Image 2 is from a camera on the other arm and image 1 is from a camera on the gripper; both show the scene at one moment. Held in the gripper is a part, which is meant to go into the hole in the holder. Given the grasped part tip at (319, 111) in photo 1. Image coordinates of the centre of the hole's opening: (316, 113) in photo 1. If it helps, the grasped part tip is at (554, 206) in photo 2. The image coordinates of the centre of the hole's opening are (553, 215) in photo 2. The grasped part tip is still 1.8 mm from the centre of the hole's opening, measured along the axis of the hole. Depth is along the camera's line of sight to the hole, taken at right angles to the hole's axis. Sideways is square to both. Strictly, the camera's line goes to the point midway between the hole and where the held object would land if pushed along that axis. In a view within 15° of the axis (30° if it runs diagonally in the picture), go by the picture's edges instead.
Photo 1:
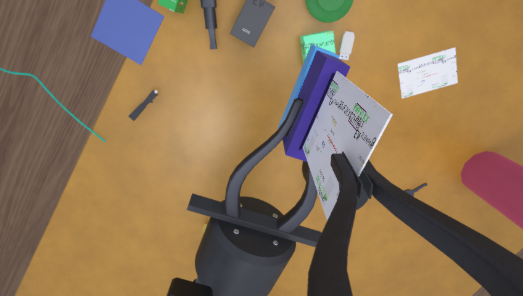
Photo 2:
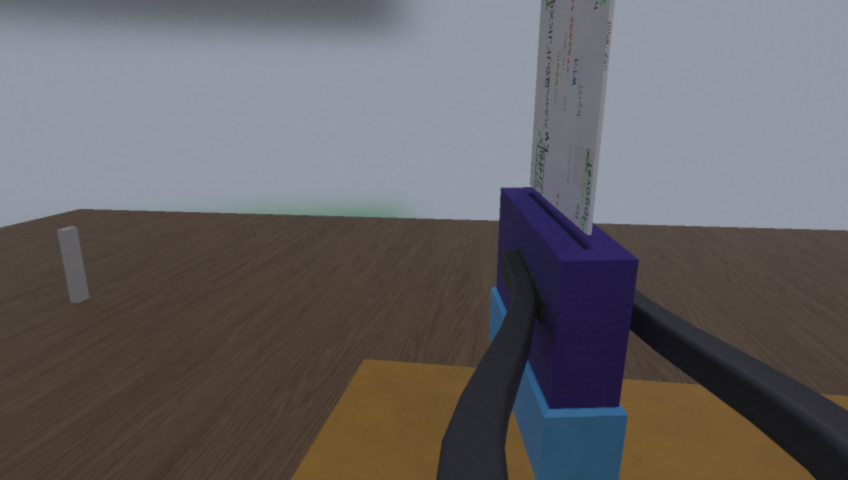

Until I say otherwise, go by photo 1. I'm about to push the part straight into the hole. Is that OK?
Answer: Not yet. Shift the part 3 mm left and 1 mm away from the camera. Then push it straight in.

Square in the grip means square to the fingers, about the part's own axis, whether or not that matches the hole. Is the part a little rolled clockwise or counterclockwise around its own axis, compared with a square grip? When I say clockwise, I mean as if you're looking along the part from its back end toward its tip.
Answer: Clockwise

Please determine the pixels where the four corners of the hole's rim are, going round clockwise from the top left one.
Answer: (332, 74), (334, 75), (301, 148), (299, 148)

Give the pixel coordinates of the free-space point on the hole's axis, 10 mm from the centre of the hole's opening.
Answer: (318, 118)

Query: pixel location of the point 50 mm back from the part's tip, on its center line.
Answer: (337, 141)

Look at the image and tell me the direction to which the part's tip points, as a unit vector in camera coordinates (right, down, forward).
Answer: [-0.02, -0.40, 0.92]

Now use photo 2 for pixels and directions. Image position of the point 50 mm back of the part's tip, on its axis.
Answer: (570, 4)

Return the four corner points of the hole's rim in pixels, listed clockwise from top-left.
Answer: (527, 192), (532, 192), (590, 247), (584, 247)

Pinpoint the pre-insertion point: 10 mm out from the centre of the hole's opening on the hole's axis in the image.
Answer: (556, 178)

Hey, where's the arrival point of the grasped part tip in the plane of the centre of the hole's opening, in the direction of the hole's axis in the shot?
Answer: (554, 212)

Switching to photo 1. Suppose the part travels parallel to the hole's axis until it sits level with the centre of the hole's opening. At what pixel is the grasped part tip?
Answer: (318, 110)

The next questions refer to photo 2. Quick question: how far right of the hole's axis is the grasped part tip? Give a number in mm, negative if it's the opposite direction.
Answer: 0
